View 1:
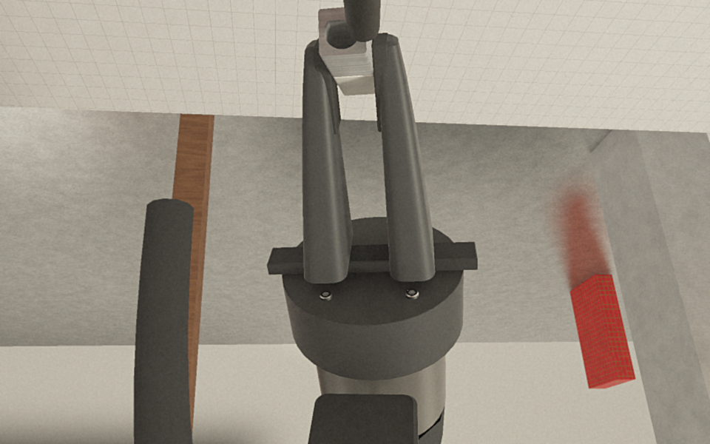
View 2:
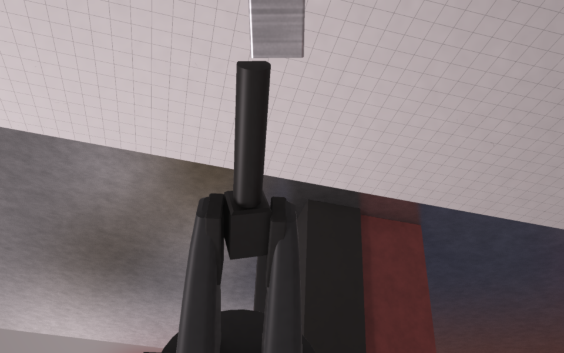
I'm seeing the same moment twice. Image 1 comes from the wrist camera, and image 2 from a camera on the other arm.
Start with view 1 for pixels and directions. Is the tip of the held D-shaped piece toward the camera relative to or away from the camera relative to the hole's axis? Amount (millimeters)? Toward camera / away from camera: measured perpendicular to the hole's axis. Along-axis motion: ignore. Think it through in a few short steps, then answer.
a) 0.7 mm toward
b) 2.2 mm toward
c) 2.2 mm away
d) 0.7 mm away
View 1: leading end at [363, 25], hole at [342, 31]
View 2: leading end at [253, 64], hole at [277, 49]
Let g be the gap along the axis, d the offset away from view 1's camera, and s the offset to the right in view 1
s ≈ 6.4 mm
In view 1 it looks -1.0 mm out along the axis: 0.34 g + 0.94 d - 0.05 s = -1.0
In view 2 it looks 3.9 mm out along the axis: 0.95 g - 0.28 d - 0.09 s = 3.9
Solving: g = 4.1 mm, d = -2.2 mm
=> b

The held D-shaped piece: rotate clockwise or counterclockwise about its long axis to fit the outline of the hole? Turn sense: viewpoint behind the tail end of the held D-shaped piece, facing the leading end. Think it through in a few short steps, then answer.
Across its leading end, its midline runs from [347, 21] to [379, 29]
Matched to the hole, that would run from [346, 26] to [380, 24]
So it's rolled about 16° clockwise
=> counterclockwise

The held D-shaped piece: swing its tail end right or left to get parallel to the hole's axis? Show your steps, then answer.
Leading end at [363, 25]
10 mm back along its center line: [362, 13]
If it were straight, that would be at [359, 13]
The difference has a component of 2.9 px right
At about 3.68 px/mm, that's 2.9 / 3.68 = 0.8 mm
Its tail end leans asin(0.8 / 10) = 5° that way, so its leading end points left
=> left

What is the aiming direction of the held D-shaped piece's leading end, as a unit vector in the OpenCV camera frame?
[0.04, 0.01, 1.00]

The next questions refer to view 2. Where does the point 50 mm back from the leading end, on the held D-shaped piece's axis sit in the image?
[247, 206]

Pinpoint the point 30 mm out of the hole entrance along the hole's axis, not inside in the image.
[278, 144]

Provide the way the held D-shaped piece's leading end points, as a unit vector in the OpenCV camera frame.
[0.07, -0.84, -0.54]

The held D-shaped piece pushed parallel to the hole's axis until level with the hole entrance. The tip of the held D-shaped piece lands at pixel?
[253, 50]

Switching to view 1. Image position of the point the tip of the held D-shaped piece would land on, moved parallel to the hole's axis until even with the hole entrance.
[364, 30]
